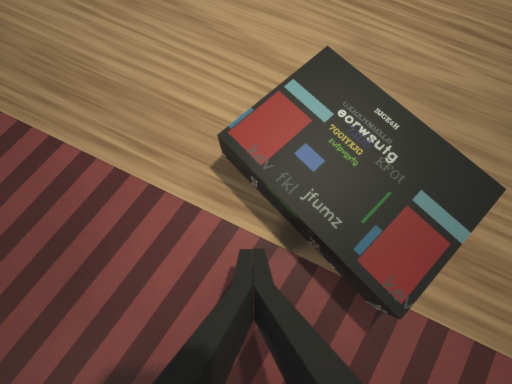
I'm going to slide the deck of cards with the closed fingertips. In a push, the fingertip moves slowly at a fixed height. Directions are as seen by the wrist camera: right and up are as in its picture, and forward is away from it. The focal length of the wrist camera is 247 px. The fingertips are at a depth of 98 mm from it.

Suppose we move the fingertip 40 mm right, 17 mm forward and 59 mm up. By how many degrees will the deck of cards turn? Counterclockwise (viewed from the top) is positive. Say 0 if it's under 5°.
-37

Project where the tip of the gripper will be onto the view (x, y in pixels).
(337, 127)

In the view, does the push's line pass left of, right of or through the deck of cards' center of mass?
Left of it

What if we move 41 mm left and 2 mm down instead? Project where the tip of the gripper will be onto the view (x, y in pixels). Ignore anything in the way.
(150, 269)

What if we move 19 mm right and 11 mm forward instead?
(296, 257)

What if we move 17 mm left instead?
(209, 265)

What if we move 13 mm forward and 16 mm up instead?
(252, 221)
